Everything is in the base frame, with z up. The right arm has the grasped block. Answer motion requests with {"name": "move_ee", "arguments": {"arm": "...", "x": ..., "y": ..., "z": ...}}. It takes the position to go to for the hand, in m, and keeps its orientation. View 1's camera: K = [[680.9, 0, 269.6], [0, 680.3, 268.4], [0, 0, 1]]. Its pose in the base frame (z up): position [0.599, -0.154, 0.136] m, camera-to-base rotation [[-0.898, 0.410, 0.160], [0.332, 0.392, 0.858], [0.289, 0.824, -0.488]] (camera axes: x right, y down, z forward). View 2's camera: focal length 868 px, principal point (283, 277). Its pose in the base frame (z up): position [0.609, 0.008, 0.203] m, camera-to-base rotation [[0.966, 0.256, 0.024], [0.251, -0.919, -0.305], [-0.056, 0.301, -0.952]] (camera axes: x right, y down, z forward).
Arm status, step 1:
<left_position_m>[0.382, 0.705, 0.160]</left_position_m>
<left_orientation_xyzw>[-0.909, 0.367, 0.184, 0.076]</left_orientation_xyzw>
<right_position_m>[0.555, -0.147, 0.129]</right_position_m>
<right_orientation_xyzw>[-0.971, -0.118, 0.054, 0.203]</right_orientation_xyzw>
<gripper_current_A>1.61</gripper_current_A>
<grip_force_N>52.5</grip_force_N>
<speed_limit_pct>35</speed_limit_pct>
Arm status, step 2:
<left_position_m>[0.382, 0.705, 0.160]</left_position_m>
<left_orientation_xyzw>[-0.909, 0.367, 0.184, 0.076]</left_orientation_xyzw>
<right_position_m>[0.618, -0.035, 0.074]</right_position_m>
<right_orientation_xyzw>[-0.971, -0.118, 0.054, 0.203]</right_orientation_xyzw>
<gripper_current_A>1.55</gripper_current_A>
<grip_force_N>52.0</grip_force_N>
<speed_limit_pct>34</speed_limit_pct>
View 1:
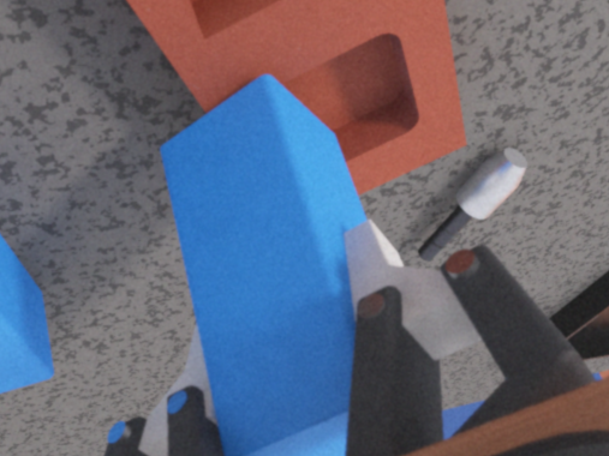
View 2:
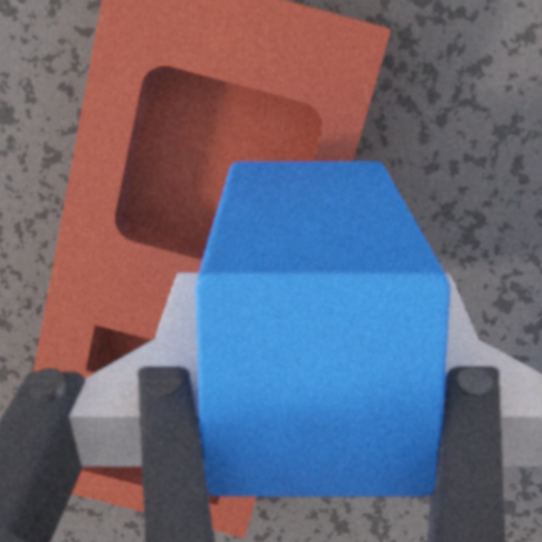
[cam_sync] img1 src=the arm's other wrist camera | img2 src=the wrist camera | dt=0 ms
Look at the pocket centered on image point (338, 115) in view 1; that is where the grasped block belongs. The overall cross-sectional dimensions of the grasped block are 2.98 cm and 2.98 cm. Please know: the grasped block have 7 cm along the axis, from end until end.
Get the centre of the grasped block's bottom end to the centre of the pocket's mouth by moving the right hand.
{"name": "move_ee", "arguments": {"arm": "right", "x": 0.598, "y": -0.028, "z": 0.073}}
